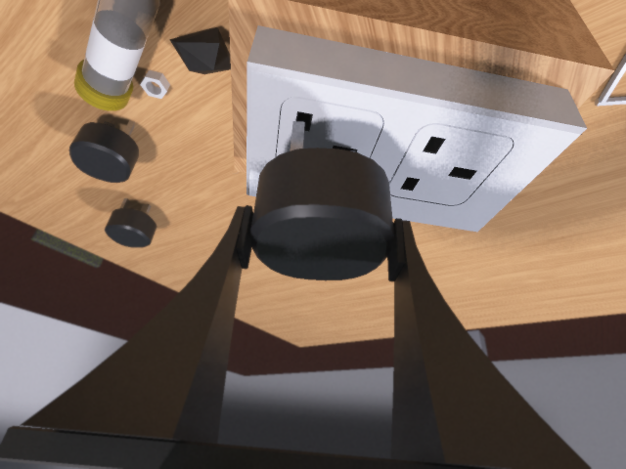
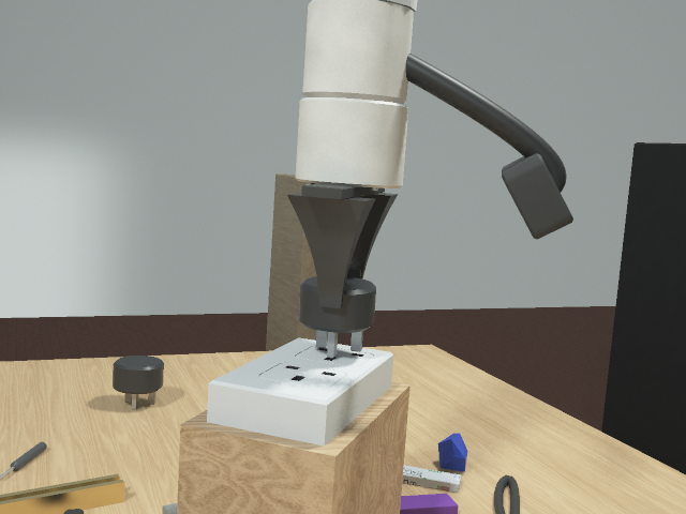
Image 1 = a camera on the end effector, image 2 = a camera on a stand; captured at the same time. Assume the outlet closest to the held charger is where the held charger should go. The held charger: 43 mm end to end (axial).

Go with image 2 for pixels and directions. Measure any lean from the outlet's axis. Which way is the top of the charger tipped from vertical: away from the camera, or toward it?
toward
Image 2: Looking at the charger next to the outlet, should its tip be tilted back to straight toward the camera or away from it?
Its tip should be tilted back toward the camera.
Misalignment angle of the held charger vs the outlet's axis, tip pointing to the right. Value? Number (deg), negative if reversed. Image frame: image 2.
0.8
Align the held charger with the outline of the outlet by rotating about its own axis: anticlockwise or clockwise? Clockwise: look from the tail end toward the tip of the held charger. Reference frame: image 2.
clockwise
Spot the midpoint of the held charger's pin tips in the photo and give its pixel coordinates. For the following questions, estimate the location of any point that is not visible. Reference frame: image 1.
(324, 152)
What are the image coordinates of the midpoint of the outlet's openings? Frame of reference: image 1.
(324, 149)
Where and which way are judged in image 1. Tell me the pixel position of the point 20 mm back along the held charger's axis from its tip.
(322, 194)
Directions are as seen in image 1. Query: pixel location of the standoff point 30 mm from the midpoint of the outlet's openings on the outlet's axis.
(319, 213)
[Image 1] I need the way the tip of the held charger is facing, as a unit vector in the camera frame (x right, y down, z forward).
[0.04, -0.85, 0.53]
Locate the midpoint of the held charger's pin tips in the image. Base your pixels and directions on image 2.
(335, 352)
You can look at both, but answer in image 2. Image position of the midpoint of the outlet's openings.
(334, 355)
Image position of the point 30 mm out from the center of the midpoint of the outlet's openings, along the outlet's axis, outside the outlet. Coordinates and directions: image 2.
(338, 306)
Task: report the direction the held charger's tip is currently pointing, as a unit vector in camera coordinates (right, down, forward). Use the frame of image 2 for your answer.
[-0.05, 0.99, 0.16]
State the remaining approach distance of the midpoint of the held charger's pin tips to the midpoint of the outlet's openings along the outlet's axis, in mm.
1.6 mm
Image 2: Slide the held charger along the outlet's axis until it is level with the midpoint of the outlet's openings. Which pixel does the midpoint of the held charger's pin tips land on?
(334, 355)
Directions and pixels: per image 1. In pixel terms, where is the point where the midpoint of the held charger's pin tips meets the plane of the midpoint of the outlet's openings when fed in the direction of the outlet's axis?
(324, 149)
